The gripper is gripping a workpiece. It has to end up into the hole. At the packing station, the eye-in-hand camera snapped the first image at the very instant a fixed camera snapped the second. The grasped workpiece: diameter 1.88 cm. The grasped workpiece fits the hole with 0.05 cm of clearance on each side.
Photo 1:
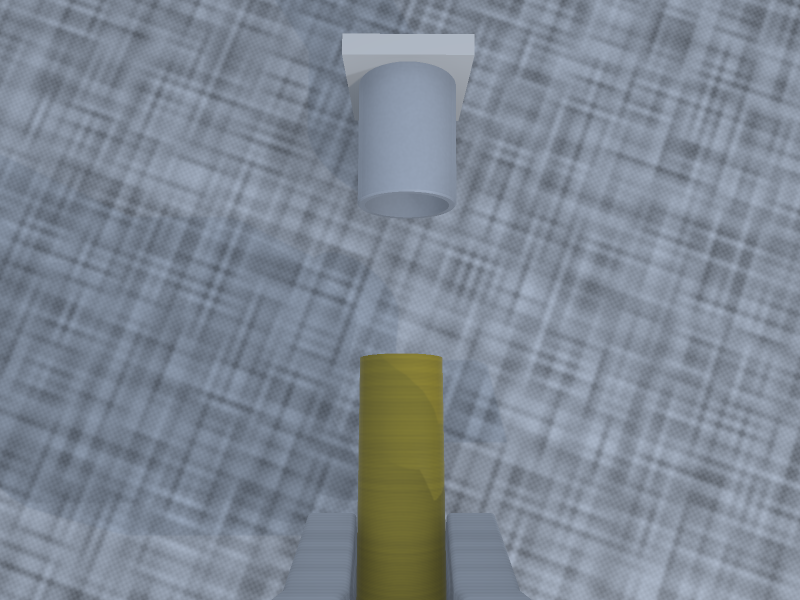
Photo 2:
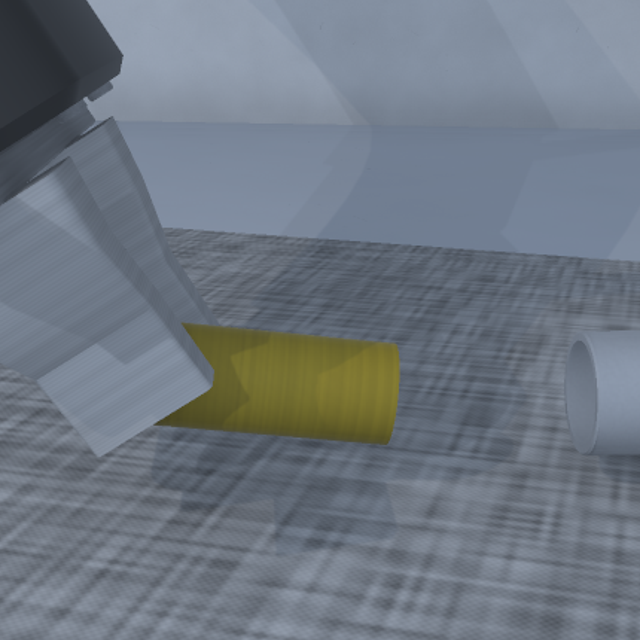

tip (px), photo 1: (401, 358)
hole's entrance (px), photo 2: (580, 393)
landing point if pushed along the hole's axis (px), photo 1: (402, 206)
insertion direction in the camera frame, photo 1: [0.01, -1.00, 0.10]
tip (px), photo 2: (390, 394)
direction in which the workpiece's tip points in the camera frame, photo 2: [0.98, 0.10, 0.14]
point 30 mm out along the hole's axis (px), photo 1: (406, 334)
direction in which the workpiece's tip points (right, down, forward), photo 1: [0.00, -0.98, 0.21]
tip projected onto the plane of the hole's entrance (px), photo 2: (578, 390)
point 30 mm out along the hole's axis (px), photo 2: (420, 396)
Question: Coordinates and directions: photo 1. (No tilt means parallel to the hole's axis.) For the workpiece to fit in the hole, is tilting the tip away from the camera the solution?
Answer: No
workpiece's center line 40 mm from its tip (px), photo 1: (401, 546)
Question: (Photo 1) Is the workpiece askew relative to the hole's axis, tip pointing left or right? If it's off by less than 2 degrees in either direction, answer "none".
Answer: none
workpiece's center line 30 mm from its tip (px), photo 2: (226, 378)
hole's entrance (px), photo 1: (406, 206)
